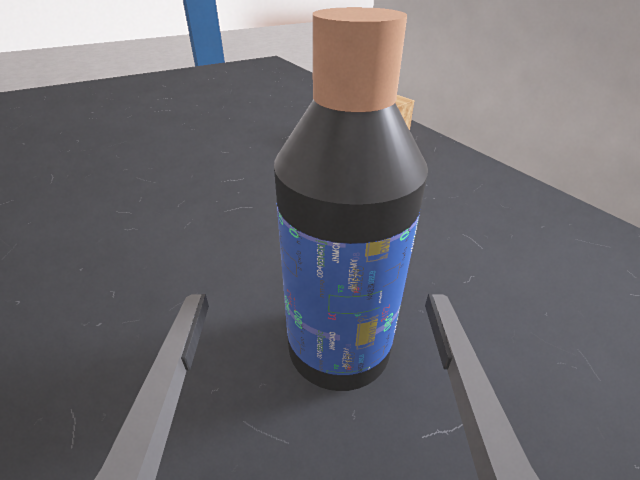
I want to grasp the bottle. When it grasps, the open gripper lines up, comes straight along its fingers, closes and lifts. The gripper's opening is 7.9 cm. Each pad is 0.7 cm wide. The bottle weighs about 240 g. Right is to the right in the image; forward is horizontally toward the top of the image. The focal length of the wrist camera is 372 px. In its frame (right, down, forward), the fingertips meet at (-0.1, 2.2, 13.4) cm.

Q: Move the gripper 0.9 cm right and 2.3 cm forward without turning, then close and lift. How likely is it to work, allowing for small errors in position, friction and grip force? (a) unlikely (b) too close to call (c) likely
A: b

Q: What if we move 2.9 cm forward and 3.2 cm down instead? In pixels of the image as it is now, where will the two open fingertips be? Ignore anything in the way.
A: (234, 298) and (400, 298)

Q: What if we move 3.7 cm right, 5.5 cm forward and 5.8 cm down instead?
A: (313, 297) and (450, 296)
